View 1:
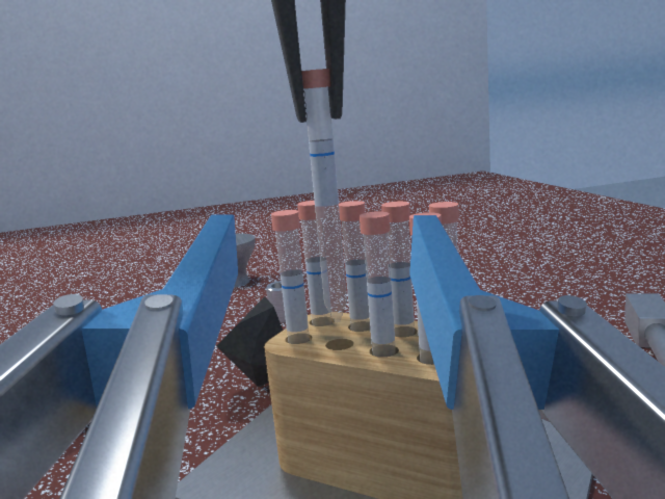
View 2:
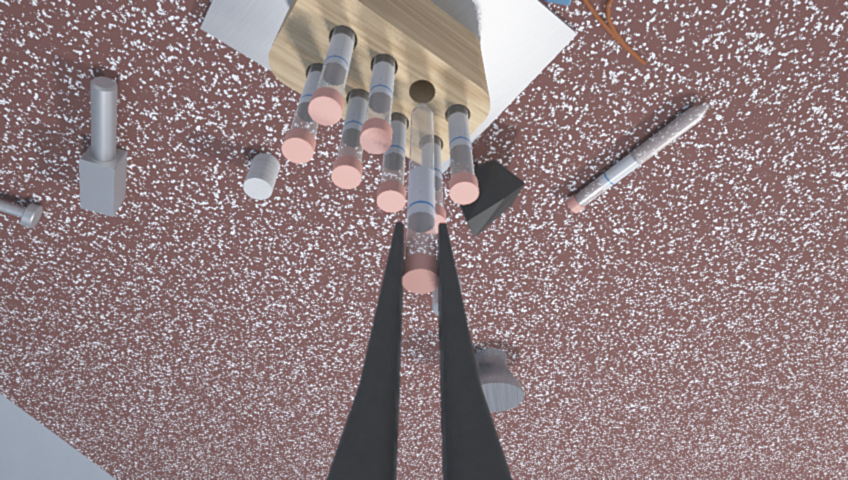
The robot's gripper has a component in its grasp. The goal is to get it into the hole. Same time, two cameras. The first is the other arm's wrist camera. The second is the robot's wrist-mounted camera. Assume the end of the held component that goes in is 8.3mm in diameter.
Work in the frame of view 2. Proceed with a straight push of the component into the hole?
Yes. It's lined up and straight, so push it straight in.
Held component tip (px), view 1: (337, 321)
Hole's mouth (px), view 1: (339, 344)
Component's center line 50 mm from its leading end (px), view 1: (325, 186)
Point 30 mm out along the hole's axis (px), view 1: (332, 266)
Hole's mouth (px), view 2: (422, 91)
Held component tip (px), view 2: (422, 105)
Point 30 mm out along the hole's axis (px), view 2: (422, 134)
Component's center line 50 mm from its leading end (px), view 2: (421, 187)
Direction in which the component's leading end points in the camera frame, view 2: [0.00, -0.70, 0.72]
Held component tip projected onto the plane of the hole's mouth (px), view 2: (422, 93)
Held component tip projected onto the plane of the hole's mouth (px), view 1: (339, 343)
